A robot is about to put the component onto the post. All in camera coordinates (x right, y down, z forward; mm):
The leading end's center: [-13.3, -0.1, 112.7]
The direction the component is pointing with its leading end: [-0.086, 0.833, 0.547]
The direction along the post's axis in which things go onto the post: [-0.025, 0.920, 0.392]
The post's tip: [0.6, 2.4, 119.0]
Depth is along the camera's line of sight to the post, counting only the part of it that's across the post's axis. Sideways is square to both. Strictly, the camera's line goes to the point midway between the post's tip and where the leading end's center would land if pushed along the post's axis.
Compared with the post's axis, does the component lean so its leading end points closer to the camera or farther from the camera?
Farther
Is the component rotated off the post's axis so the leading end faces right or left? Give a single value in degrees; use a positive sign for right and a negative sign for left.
-3
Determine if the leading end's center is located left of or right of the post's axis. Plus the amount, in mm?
Left, 14.3 mm
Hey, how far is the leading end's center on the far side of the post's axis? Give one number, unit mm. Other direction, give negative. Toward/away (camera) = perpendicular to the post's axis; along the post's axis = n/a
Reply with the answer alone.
-4.2
